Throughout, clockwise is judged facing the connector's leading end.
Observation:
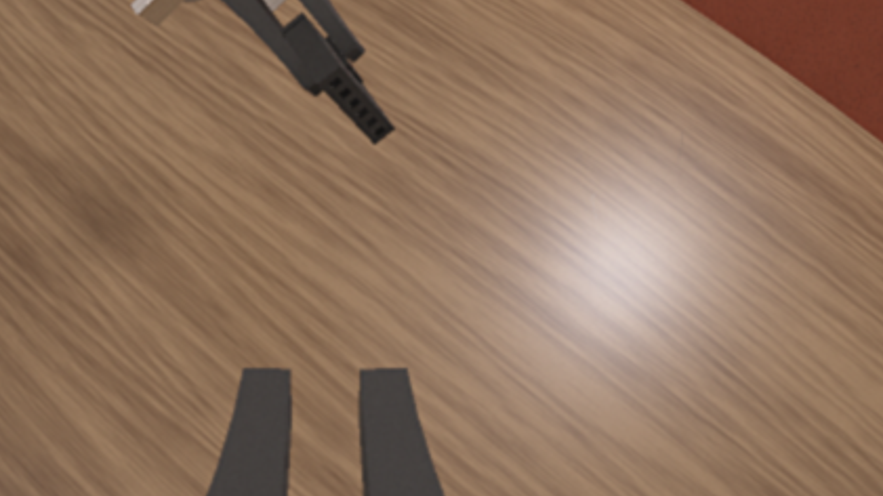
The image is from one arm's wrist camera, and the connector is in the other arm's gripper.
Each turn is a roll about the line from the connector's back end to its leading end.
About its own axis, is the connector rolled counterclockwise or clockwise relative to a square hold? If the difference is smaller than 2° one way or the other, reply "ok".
Clockwise
